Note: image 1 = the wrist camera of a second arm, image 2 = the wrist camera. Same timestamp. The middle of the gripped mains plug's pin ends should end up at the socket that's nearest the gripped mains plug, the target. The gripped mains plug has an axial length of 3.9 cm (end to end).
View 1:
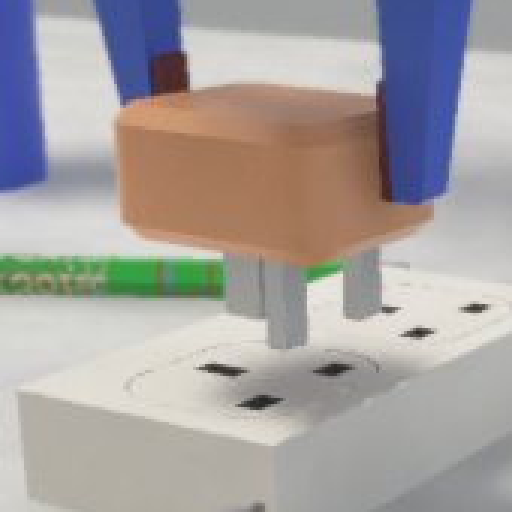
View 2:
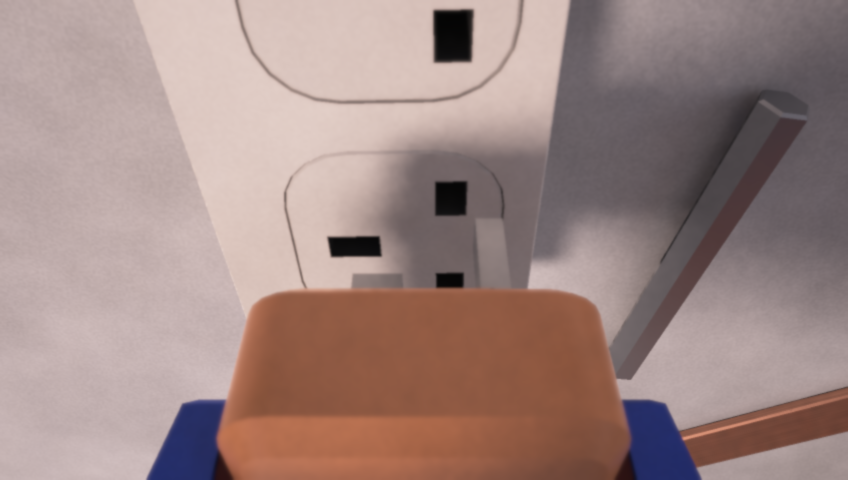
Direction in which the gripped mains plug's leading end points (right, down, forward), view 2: [0.00, -0.71, 0.71]
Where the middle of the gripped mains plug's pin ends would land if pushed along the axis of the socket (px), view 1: x=286, y=377
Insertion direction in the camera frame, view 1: [-0.02, 0.92, 0.39]
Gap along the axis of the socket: 10.2 mm
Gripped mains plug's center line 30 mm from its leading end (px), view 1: x=276, y=153
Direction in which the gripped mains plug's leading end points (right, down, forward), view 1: [-0.02, 0.92, 0.39]
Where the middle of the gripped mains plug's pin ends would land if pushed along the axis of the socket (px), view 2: x=424, y=235
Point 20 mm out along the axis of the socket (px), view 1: x=250, y=268
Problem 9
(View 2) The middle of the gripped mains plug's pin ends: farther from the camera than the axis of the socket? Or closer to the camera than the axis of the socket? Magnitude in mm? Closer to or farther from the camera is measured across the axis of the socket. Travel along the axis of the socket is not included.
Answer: Closer, 2.8 mm
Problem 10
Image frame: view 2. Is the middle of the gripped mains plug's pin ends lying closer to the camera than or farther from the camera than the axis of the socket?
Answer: Closer
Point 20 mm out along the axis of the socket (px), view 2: x=392, y=338
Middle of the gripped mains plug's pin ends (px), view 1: x=283, y=322
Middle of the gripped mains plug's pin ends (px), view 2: x=424, y=279
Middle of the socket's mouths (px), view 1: x=255, y=376
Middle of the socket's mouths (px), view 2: x=396, y=246
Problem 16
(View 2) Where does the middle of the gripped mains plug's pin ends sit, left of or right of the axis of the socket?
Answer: Right
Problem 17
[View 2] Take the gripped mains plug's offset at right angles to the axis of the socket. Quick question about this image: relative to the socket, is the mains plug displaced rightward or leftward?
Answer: It's displaced rightward.
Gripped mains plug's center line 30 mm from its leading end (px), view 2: x=423, y=452
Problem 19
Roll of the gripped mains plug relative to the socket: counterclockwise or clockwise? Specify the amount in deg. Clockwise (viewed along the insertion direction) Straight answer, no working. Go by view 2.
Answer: Clockwise, 1°
